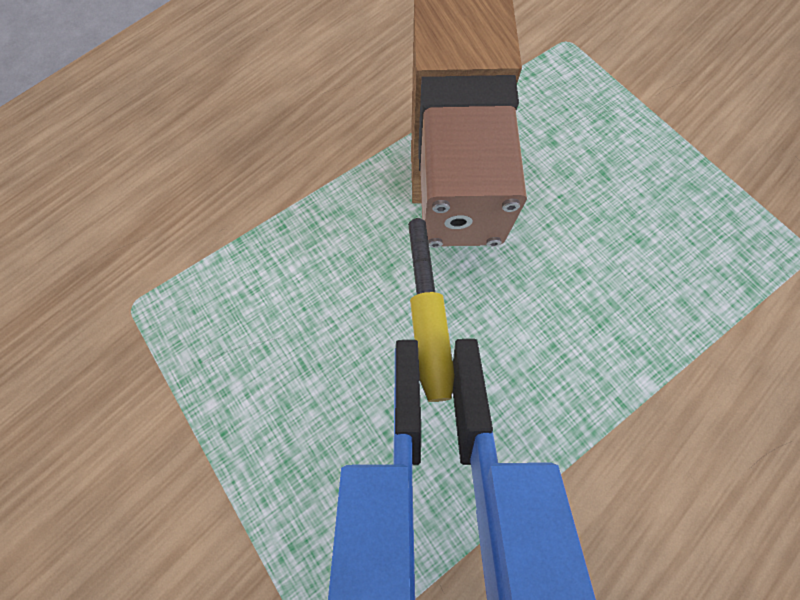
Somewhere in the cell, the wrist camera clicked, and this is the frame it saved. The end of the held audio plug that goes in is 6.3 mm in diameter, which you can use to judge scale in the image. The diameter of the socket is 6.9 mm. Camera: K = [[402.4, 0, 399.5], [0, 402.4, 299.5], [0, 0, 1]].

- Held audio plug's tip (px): [416, 221]
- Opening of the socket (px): [458, 222]
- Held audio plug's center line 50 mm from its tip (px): [434, 358]
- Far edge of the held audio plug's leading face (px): [417, 224]
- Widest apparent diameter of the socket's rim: 17 px
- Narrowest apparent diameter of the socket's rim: 8 px
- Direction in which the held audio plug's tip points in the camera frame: [-0.09, -0.92, 0.37]
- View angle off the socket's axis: 61.3°

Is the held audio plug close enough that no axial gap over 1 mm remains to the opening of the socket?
No
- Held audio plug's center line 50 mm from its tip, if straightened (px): [420, 360]
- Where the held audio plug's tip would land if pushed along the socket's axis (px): [416, 195]
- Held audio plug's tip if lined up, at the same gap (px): [459, 245]

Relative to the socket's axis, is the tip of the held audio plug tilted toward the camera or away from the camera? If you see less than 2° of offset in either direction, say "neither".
Away

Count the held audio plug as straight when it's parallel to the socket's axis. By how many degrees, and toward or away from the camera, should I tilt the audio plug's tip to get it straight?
3.1 degrees, toward the camera.

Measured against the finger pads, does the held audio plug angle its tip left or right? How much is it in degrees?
Left, 4.8°

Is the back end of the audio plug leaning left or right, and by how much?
Right, 5.1°

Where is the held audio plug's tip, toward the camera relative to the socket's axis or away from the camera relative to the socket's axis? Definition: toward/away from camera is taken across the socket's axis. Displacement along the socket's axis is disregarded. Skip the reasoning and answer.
Toward
